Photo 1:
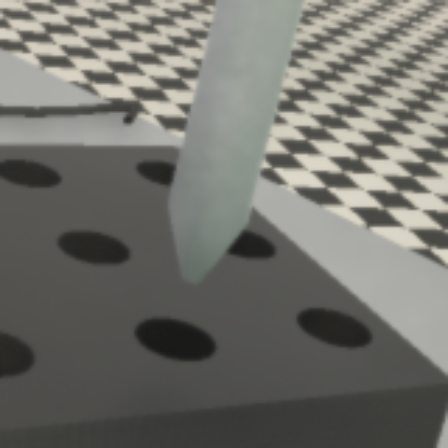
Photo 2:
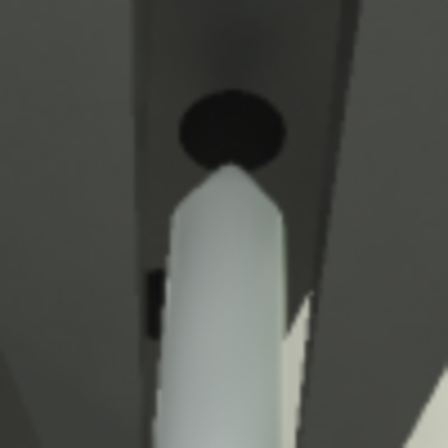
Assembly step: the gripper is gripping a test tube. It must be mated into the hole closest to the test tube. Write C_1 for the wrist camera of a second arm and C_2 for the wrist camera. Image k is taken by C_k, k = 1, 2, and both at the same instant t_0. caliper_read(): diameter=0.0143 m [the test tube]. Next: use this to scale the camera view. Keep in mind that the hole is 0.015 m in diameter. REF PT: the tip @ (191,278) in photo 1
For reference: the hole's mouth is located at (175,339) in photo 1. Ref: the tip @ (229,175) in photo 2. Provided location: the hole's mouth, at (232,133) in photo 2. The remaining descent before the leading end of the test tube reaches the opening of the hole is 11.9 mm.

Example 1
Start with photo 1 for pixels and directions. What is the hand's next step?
It's lined up and straight, so push it straight in.
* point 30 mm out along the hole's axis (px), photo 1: (213,184)
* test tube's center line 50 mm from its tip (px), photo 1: (258,10)
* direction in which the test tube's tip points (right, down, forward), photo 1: [-0.23, 0.95, 0.23]
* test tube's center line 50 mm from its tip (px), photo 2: (220,417)
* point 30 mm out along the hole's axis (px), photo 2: (225,252)
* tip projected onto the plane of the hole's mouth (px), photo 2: (232,131)
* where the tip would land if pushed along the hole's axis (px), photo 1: (176,338)
